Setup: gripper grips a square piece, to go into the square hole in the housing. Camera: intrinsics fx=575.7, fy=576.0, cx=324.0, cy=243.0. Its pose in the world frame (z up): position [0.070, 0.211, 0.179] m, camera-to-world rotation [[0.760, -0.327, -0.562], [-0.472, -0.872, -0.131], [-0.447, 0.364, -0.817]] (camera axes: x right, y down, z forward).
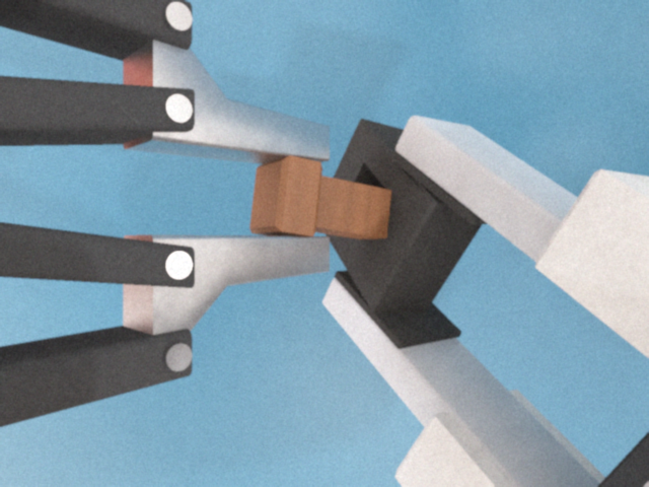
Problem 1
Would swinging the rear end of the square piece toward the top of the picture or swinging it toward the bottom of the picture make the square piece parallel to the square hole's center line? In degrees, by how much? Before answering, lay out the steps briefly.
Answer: Leading end at (376, 215)
20 mm back along its center line: (298, 201)
If it were straight, that would be at (300, 203)
The difference has a component of 1.7 px toward the top of the picture
At about 4.76 px/mm, that's 1.7 / 4.76 = 0.4 mm
Its rear end leans asin(0.4 / 20) = 1° that way, so its leading end points toward the bottom of the picture
So: 1° down
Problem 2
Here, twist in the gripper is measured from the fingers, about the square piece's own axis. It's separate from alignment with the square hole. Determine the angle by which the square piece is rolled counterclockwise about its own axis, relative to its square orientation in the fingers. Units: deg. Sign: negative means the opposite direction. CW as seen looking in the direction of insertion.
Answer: 1
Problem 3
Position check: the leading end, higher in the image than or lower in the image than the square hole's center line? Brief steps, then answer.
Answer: Leading end at (376, 215), square hole at (363, 196)
Gap along the axis ≈ 0.4 mm
Pushed straight in, it lands at (378, 216)
Its miss has a component of 17.3 px toward the bottom of the picture
Scale that way ≈ 4.3 px/mm
Offset = 17.3 / 4.3 = 4.0 mm
So: lower
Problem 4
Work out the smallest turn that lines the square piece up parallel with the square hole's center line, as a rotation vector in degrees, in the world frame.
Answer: [2, 1, 0]
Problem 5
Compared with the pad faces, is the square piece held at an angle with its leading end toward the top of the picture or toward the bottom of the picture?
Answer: down
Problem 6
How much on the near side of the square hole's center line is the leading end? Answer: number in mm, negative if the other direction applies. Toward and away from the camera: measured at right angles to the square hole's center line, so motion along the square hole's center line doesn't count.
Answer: 7.0
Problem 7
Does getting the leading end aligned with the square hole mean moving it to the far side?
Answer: yes
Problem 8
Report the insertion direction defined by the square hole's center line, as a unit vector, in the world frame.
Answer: [0.32, -0.56, -0.77]
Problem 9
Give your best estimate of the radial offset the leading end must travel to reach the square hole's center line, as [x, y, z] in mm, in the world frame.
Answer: [-3.7, 5.0, -5.2]
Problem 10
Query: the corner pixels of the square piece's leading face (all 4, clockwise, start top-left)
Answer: (366, 196), (391, 192), (387, 236), (362, 237)
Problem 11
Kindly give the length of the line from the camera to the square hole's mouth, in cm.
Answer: 13.8 cm
